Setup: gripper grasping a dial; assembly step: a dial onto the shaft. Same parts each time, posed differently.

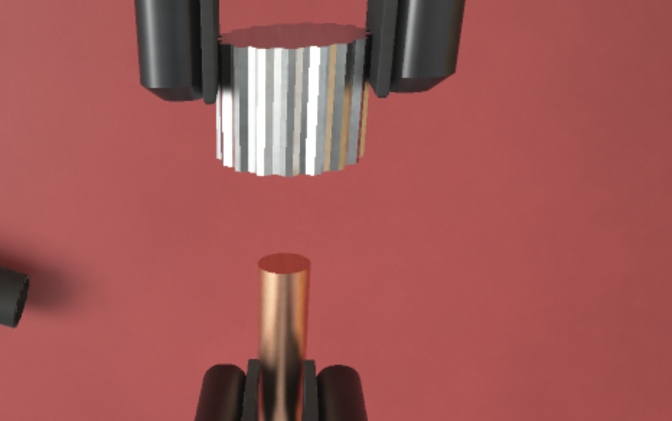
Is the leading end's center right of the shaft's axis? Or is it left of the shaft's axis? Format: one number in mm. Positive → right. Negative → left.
+0.3
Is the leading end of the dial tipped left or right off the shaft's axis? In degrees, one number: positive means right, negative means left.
0
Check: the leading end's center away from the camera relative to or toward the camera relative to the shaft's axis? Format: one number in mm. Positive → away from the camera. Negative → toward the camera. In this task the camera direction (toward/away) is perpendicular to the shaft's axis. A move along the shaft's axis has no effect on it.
+4.3
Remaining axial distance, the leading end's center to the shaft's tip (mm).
13.2 mm

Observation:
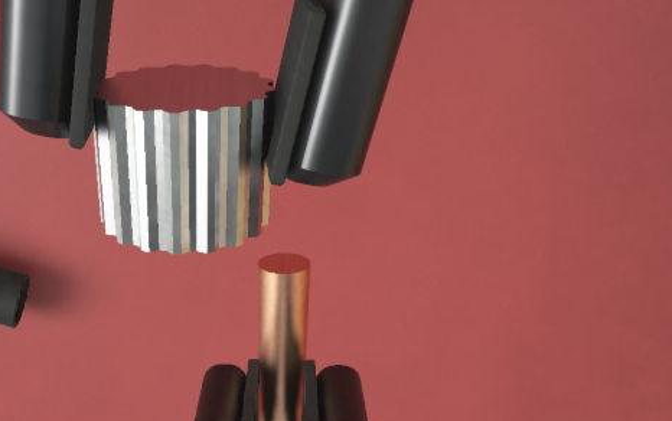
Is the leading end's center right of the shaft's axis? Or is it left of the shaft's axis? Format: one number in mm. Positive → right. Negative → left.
-12.1
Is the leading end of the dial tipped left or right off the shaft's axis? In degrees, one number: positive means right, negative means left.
-2
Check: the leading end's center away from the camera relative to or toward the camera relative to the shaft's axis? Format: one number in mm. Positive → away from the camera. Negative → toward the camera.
-14.9
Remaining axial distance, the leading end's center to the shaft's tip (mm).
12.0 mm

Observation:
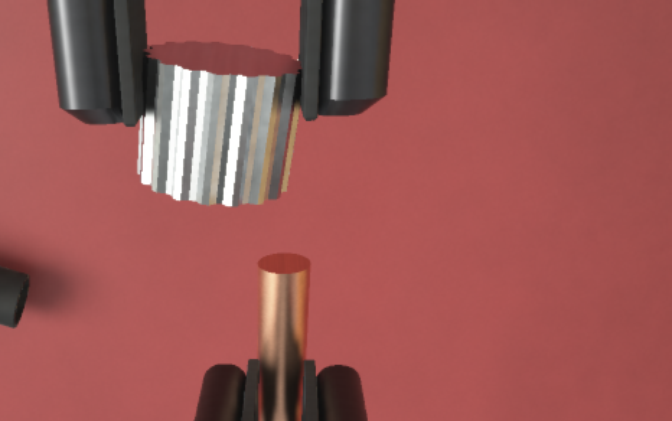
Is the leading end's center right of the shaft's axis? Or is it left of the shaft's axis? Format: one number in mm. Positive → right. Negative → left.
-9.3
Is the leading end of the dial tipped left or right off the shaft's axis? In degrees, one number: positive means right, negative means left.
-8
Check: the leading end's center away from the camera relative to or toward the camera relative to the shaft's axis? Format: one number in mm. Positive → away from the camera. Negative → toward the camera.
-2.2
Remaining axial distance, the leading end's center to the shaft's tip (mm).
12.3 mm

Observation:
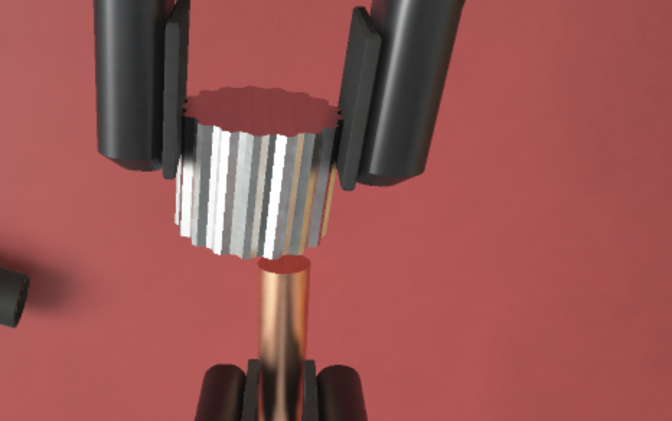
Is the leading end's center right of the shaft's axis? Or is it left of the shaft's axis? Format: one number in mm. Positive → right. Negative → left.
-4.4
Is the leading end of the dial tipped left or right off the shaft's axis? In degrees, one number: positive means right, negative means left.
-5
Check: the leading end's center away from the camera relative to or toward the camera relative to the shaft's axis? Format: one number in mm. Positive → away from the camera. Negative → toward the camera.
-5.3
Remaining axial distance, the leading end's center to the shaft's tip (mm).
7.3 mm

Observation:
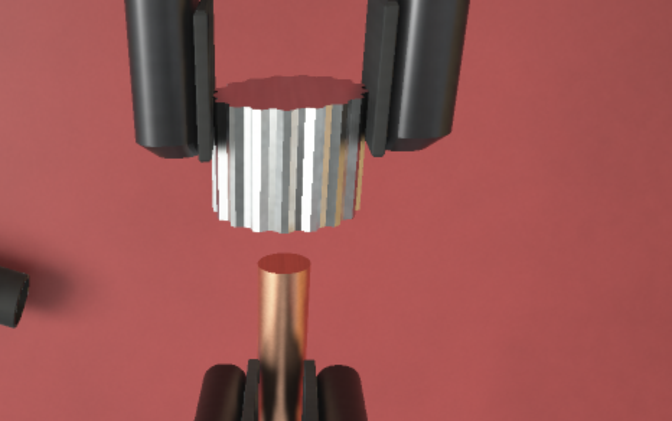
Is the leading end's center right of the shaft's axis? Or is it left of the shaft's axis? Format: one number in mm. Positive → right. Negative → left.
0.0
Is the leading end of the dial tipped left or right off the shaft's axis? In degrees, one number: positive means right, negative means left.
0
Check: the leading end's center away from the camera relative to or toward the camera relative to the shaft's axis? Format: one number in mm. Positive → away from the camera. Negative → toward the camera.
0.0
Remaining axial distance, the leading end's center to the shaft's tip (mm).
7.8 mm

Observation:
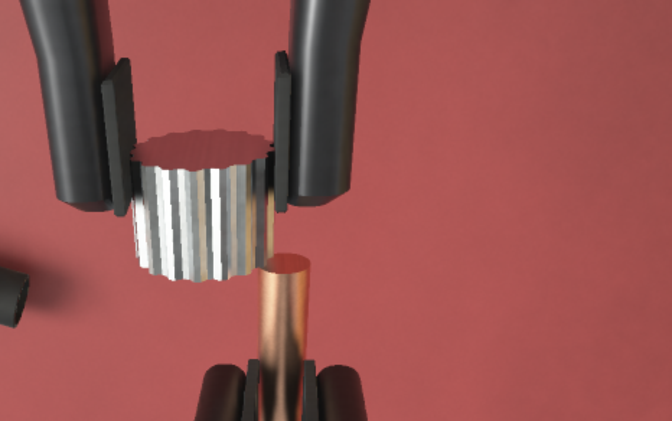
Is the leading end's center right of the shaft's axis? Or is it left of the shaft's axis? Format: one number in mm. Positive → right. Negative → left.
-10.7
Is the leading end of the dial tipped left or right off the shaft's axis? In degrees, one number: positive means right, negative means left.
0
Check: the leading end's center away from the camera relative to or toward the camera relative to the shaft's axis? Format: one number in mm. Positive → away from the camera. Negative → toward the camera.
+1.3
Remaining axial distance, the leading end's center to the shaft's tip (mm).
1.1 mm
